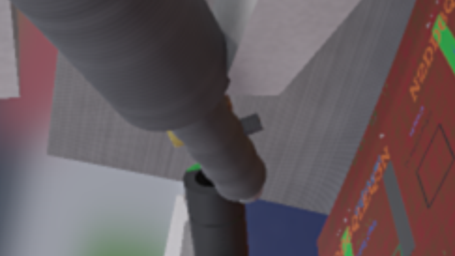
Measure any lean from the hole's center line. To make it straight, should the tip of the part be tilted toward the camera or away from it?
The tip should be tilted 31° toward the camera.

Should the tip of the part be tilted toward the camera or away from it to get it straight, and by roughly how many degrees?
Toward the camera, 31°

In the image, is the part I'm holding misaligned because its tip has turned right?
Yes

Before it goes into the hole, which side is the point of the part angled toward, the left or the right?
It's angled toward the right.

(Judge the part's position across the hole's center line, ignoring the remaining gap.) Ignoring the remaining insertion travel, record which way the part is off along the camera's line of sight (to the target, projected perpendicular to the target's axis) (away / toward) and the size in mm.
Toward, 5.9 mm

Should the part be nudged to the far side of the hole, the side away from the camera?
Yes

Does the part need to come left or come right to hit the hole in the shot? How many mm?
Left, 5.2 mm
